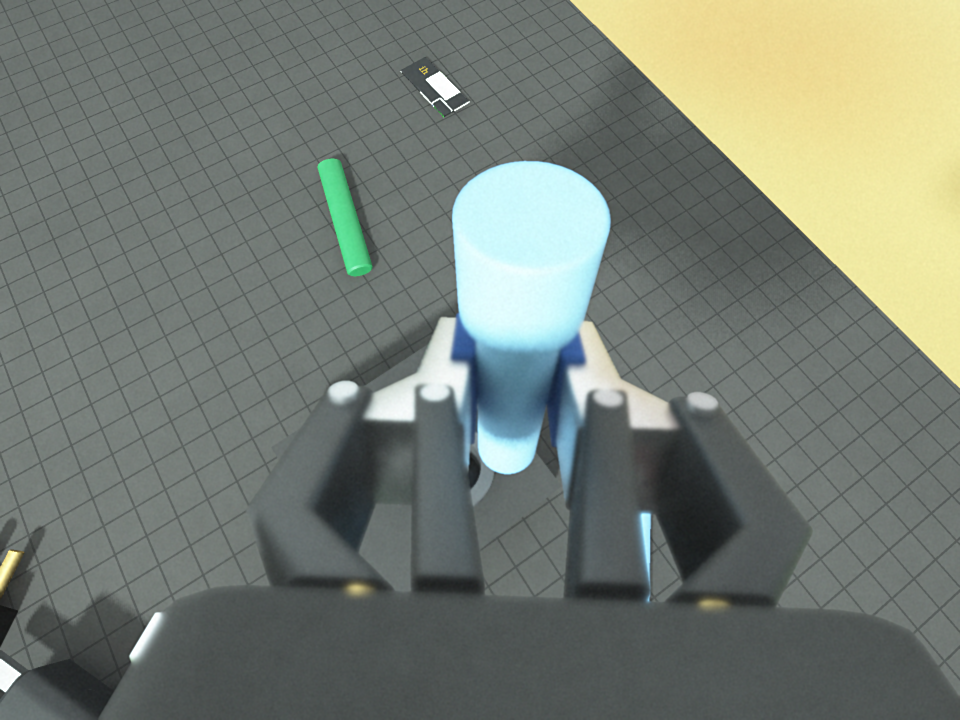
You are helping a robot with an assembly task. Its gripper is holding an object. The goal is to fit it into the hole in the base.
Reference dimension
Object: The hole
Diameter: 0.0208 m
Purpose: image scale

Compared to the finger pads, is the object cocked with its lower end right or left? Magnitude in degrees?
0°
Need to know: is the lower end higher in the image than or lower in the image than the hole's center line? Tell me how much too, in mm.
Higher, 1 mm
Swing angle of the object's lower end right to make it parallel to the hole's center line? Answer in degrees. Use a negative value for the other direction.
-1
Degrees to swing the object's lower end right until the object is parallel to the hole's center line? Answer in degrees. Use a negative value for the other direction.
-1
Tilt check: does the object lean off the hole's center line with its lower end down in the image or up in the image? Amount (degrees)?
Down, 11°
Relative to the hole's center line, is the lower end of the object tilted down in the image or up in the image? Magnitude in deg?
Down, 11°
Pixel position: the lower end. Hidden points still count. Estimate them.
(506, 448)
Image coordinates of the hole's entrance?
(450, 466)
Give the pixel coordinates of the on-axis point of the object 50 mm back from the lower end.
(516, 359)
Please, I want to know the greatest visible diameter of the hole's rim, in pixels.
62 px
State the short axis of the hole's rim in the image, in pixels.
60 px
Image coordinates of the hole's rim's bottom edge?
(450, 497)
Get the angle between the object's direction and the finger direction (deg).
63°
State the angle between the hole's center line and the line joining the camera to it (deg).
9°
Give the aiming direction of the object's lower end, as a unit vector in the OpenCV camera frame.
[0.01, 0.51, 0.86]
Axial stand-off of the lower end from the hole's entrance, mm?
Hard to tell from nearly end-on: about 20 to 39 mm. A look from the side would settle it.
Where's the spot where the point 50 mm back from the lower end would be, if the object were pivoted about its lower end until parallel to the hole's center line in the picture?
(522, 402)
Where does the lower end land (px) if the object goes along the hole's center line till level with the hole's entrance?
(501, 463)
